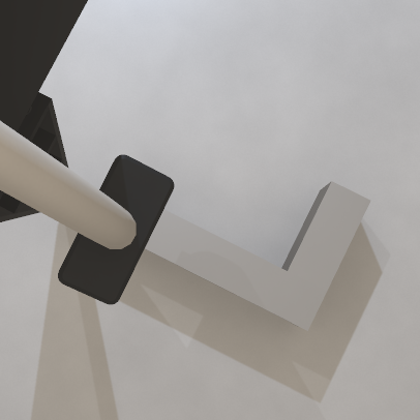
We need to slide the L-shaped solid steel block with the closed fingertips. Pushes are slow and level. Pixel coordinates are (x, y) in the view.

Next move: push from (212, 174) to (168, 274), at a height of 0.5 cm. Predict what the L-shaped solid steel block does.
It slides, and turns counterclockwise by about 30° (seen from above).
